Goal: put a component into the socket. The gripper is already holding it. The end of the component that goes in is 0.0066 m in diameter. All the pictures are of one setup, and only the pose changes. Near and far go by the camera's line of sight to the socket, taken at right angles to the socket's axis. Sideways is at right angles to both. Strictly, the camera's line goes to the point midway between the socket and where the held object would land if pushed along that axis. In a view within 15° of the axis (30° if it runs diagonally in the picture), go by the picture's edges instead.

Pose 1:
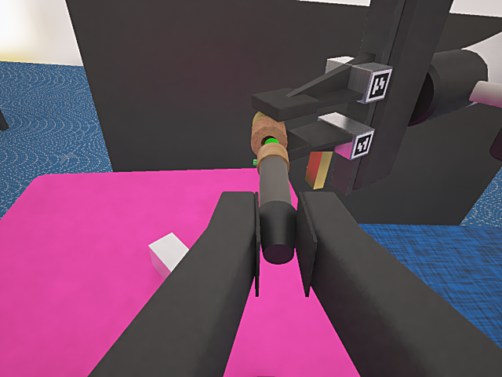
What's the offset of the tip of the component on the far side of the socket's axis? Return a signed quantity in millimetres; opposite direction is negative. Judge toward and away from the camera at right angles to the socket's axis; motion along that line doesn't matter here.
-1
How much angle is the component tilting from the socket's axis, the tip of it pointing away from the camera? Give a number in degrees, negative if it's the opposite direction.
0
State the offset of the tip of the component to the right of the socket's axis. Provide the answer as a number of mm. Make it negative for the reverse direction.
+1
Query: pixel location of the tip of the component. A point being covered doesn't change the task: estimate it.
x=271, y=143

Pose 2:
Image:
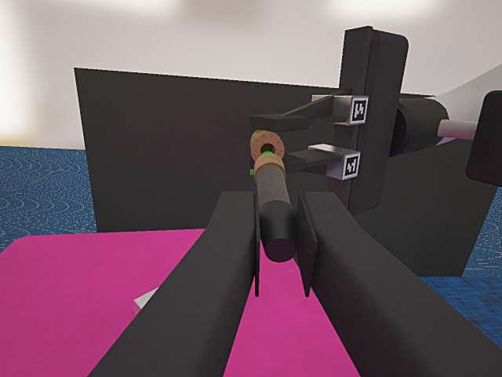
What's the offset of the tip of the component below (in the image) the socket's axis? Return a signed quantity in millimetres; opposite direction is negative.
+1
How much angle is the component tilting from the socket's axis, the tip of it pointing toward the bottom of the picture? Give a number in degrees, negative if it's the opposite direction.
-9
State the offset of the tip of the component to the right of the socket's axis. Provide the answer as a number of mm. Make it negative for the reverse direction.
-1
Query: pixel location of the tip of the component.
x=267, y=156

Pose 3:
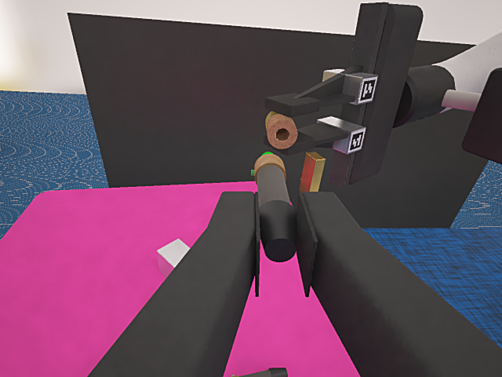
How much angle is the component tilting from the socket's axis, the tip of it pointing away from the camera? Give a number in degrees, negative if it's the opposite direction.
+3
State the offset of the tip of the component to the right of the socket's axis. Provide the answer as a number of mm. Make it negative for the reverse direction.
-10
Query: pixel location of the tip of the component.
x=267, y=157

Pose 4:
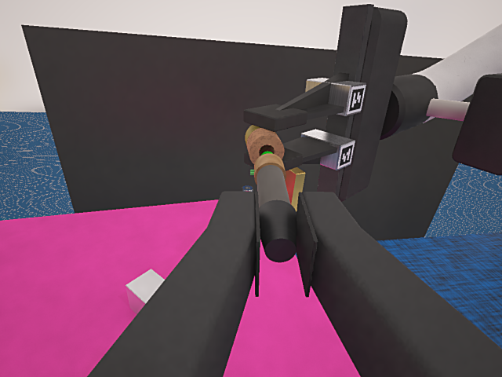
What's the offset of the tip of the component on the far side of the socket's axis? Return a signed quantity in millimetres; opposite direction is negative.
+1
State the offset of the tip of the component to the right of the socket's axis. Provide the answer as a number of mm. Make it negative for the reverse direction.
-1
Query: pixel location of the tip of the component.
x=267, y=156
